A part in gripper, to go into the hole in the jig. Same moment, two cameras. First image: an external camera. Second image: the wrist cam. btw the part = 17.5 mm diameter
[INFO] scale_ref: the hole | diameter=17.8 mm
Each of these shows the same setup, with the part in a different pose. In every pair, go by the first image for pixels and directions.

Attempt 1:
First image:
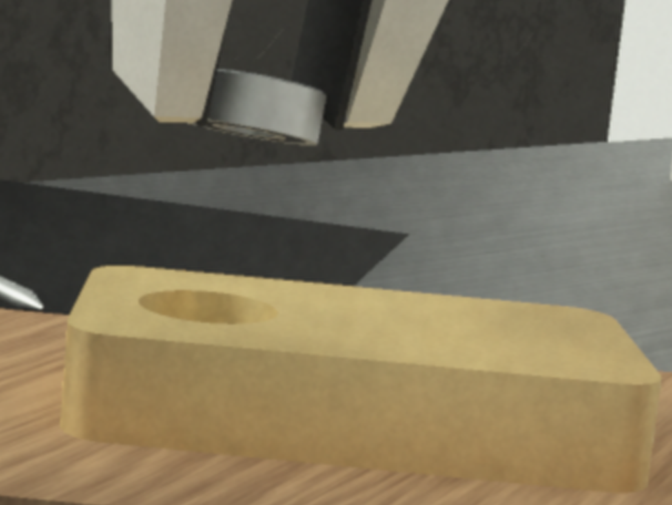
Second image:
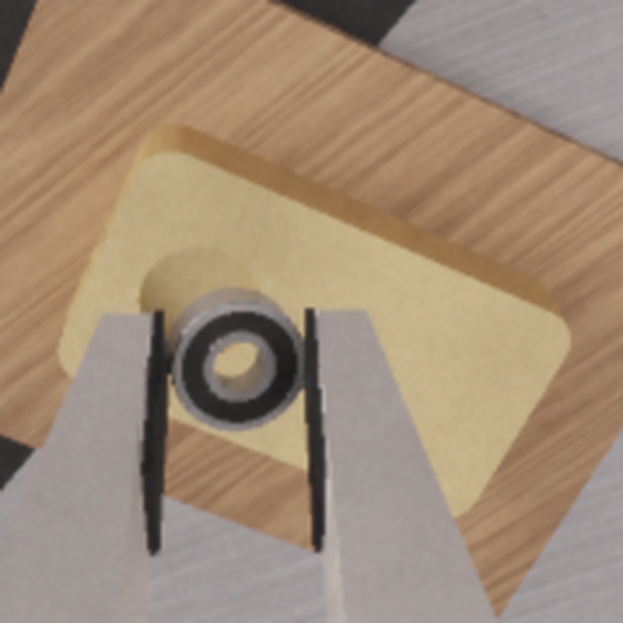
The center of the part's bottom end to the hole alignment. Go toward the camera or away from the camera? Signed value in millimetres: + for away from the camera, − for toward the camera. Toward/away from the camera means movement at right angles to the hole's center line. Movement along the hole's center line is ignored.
-5.0
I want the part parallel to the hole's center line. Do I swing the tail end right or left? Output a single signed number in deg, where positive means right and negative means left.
-6
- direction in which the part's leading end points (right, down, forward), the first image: [-0.18, 0.98, -0.02]

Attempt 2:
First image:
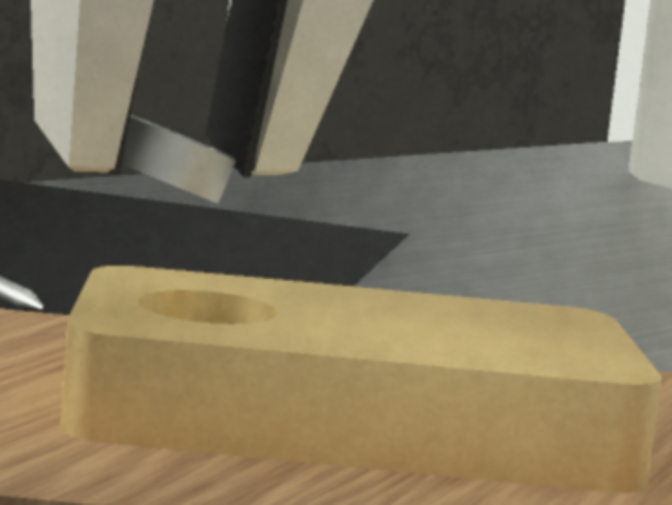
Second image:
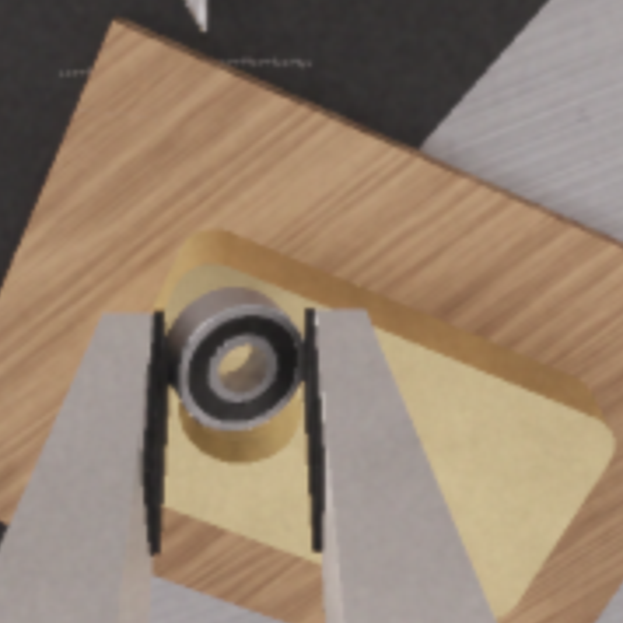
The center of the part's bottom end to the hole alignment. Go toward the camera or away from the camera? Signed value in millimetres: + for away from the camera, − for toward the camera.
-15.0
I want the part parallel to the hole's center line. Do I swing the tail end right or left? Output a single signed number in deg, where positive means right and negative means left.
-18
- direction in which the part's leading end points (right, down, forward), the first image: [-0.38, 0.92, 0.03]
